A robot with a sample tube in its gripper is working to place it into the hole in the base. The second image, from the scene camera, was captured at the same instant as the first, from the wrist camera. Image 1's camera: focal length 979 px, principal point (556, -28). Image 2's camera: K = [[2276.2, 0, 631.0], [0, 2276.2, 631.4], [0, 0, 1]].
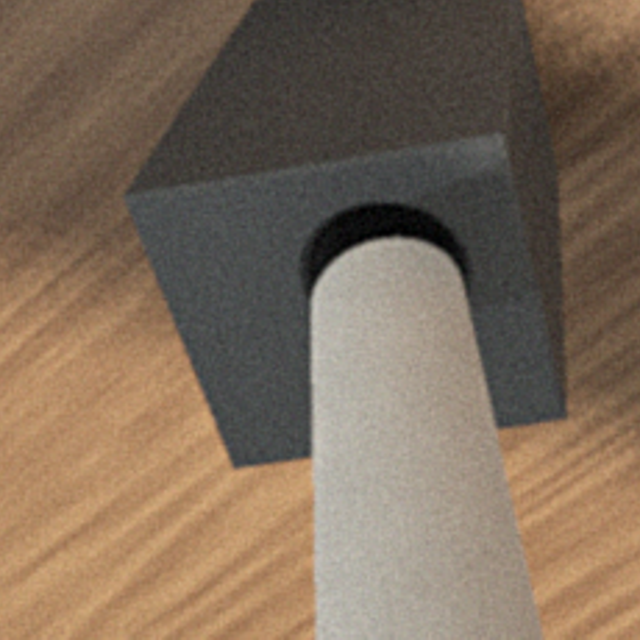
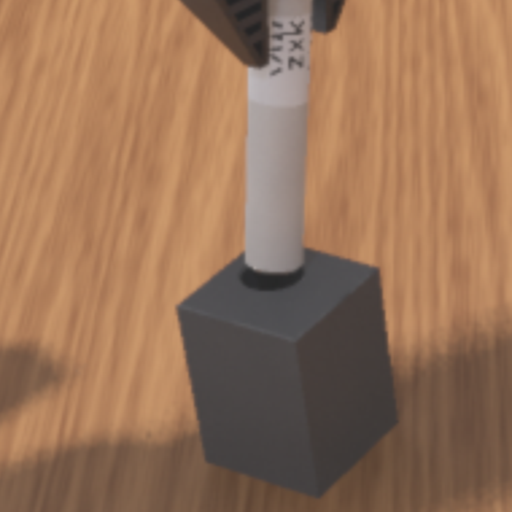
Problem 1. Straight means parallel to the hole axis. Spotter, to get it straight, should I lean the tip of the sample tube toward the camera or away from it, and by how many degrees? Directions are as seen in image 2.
Away from the camera, 8°
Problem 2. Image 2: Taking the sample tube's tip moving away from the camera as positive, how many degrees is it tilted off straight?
-8°
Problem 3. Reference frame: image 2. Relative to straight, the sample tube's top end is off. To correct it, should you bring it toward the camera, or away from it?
toward
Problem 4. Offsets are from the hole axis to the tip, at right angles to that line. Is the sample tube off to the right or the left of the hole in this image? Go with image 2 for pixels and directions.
The right
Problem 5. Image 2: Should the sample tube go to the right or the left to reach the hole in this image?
The left
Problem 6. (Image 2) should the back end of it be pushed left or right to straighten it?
left
